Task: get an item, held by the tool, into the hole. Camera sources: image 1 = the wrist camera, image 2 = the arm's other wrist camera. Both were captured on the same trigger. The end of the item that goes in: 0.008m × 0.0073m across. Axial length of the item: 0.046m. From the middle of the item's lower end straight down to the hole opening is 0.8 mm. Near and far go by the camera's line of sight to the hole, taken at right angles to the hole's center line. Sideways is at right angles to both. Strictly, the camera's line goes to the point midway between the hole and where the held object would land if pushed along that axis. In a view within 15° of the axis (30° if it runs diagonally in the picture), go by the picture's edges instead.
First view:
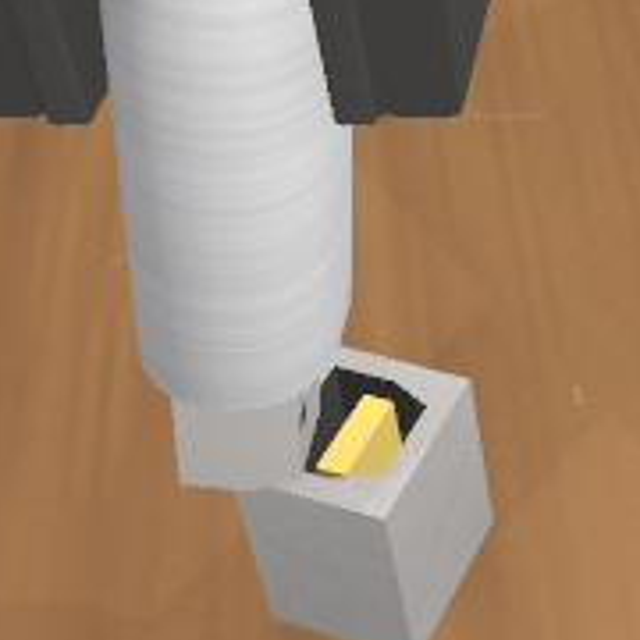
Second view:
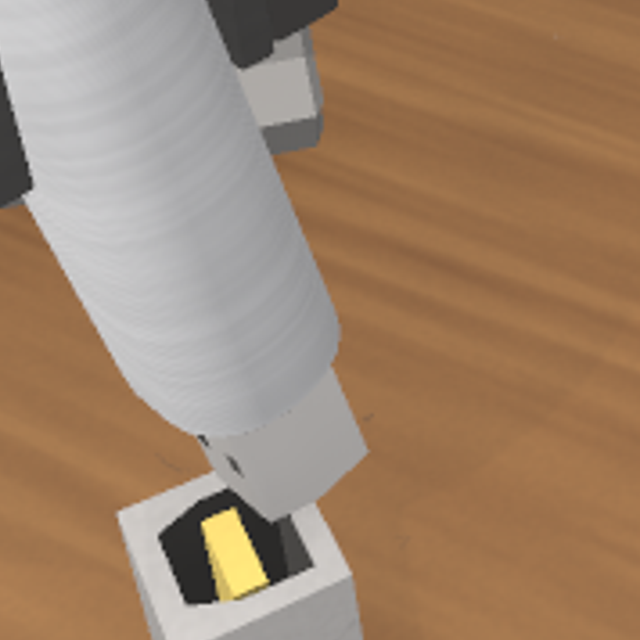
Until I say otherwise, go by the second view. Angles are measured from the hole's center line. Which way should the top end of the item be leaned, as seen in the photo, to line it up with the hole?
Right
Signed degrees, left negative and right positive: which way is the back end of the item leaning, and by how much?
-9°
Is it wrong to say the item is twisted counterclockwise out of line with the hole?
No
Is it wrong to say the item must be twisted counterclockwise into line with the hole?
Yes
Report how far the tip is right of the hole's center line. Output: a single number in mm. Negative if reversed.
4.4
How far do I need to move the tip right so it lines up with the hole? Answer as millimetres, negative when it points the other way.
-4.4
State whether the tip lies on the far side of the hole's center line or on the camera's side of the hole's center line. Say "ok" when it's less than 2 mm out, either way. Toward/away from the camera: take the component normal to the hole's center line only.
Far side
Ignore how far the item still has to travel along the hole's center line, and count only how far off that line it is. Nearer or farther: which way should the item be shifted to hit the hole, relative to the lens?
Nearer
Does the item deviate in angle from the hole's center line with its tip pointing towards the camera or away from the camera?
Away
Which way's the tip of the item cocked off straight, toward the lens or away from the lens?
Away
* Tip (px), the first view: (254, 440)
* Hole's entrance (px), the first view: (353, 426)
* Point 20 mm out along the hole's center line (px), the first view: (302, 206)
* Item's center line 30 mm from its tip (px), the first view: (237, 108)
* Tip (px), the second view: (288, 462)
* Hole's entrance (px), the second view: (232, 543)
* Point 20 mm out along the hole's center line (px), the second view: (181, 318)
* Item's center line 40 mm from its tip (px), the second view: (65, 5)
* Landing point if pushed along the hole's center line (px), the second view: (290, 470)
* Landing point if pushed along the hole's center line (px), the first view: (256, 448)
